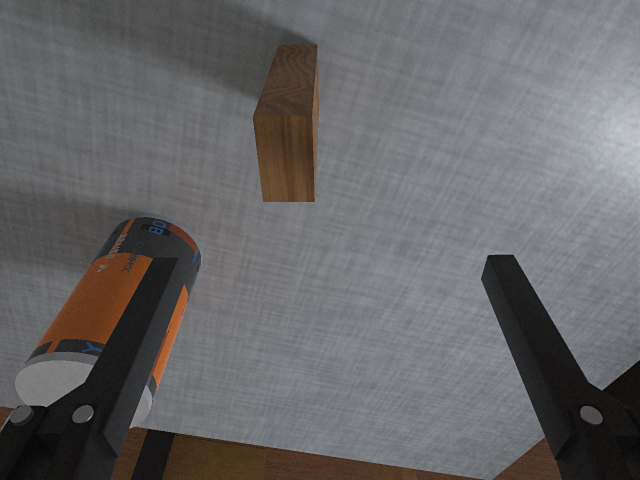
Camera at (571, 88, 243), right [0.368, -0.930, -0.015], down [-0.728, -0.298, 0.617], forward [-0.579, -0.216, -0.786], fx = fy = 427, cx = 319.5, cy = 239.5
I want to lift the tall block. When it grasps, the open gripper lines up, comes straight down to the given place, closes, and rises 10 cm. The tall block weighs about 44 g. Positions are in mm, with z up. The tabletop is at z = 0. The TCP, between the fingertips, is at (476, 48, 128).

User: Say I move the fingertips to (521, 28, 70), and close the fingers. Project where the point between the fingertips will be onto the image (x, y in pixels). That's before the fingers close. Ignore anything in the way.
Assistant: (415, 116)

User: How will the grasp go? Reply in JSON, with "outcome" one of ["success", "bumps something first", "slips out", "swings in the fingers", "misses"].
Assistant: {"outcome": "bumps something first"}
